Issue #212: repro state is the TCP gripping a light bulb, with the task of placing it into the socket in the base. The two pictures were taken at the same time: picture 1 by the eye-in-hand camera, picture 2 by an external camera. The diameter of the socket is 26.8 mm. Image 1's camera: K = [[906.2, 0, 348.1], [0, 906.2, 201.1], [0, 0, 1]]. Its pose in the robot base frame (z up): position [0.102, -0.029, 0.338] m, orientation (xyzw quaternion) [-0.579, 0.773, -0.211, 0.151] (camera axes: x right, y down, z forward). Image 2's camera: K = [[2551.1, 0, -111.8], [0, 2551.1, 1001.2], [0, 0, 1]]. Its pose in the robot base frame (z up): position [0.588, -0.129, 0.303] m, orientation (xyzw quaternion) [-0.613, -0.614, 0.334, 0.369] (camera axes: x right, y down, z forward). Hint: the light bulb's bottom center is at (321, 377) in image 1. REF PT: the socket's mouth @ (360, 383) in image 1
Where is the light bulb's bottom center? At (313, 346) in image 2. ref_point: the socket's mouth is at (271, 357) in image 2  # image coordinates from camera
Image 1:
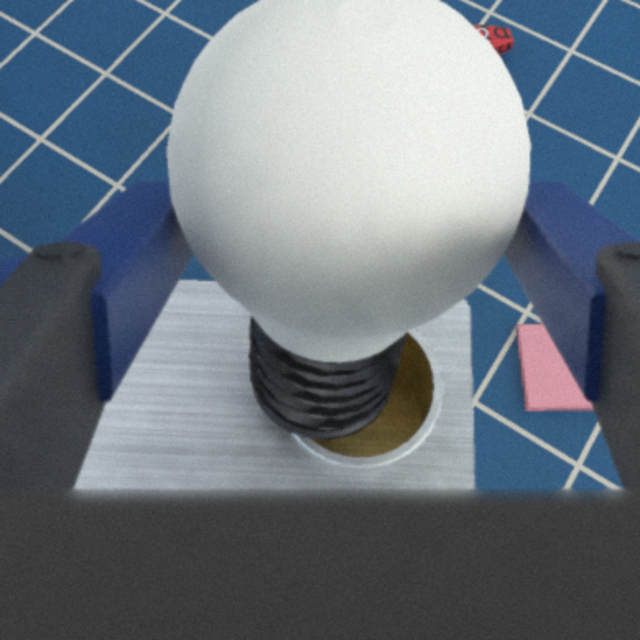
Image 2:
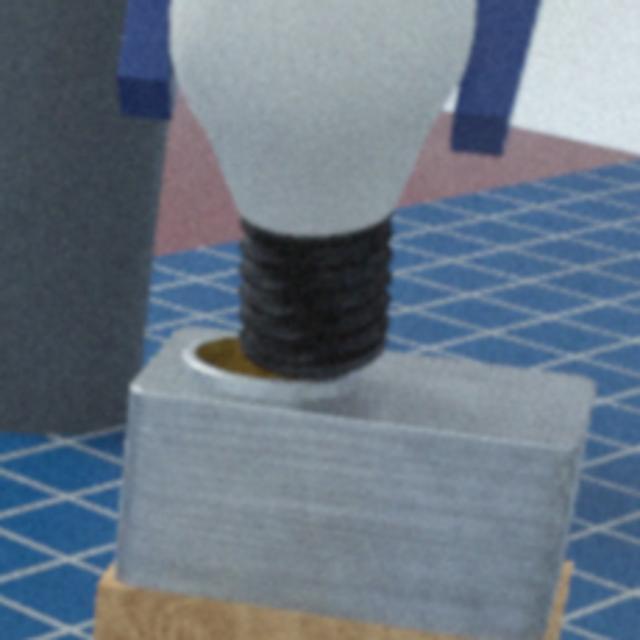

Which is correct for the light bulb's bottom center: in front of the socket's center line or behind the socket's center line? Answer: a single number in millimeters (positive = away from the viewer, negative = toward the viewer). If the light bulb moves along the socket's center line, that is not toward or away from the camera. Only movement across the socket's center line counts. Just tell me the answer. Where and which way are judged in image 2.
-0.8
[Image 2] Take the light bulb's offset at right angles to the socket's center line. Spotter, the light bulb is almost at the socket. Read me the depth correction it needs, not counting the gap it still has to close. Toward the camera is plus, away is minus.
-0.8 mm
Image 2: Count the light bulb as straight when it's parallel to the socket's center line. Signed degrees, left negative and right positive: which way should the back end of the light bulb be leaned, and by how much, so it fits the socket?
+6°
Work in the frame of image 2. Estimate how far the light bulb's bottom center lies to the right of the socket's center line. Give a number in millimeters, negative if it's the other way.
+6.9
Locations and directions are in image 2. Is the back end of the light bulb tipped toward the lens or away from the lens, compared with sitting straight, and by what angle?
Toward the lens, 11°
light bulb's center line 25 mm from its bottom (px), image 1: (331, 294)
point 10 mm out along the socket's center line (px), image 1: (361, 363)
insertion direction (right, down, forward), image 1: [-0.01, 0.50, 0.87]
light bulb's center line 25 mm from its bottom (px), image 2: (316, 207)
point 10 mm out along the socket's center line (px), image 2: (278, 299)
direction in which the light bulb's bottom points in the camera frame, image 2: [0.09, 0.76, 0.65]
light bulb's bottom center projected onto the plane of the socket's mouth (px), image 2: (311, 362)
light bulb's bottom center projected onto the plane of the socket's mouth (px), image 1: (321, 382)
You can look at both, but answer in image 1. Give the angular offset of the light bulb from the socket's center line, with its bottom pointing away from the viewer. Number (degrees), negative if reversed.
-12
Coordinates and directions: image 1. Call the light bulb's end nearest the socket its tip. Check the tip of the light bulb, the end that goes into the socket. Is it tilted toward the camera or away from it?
Toward the camera
